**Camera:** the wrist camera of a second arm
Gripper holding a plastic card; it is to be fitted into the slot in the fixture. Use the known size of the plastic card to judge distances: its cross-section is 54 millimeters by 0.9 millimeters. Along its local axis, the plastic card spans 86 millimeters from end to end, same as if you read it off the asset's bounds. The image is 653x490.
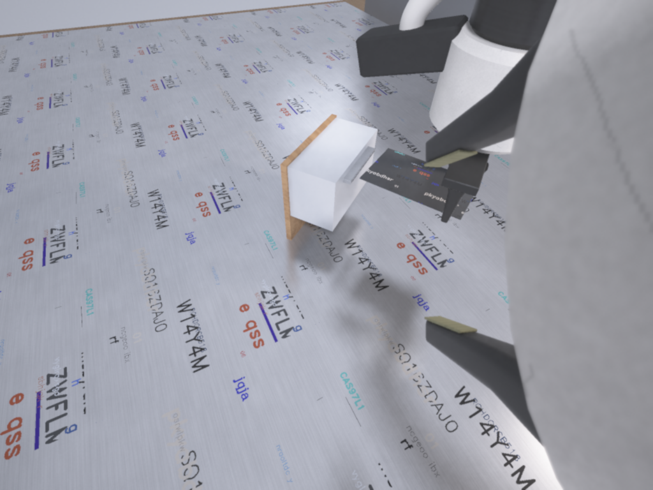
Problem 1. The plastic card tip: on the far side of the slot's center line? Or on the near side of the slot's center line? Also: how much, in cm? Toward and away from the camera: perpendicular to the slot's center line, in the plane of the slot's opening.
Hard to tell from this view: probably between 1.00 cm to the near side and 0.50 cm to the far side. A closer look or another angle would help.
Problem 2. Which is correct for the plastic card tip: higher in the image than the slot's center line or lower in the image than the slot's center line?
Higher
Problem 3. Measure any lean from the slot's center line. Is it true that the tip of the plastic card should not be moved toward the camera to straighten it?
No
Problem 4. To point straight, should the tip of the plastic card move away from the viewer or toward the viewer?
toward
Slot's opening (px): (363, 165)
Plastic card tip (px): (374, 162)
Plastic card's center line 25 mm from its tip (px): (400, 172)
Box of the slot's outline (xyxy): [351, 150, 374, 182]
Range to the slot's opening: 30.9 cm
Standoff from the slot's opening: 0.93 cm
